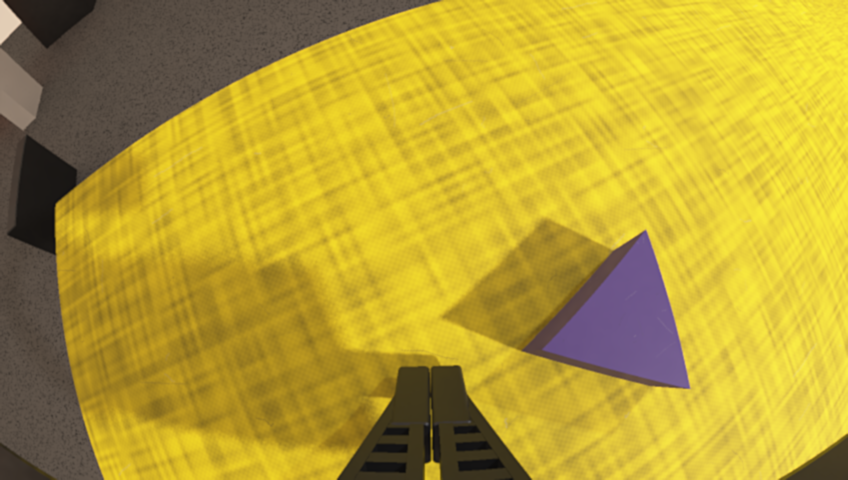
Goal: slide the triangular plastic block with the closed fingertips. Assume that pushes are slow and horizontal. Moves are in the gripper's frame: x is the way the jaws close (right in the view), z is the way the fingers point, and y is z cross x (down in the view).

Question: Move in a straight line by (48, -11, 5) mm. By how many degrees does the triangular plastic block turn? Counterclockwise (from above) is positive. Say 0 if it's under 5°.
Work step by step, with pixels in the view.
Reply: The push goes from (430, 383) to (560, 343).
In the view, it goes mostly right.
The center of mass is at (615, 326). Projected to the push's height, it's at (604, 328).
The push's line passes through the center of mass.
Pushing right, through the center of mass, slides it with almost no turn.
Answer: 0
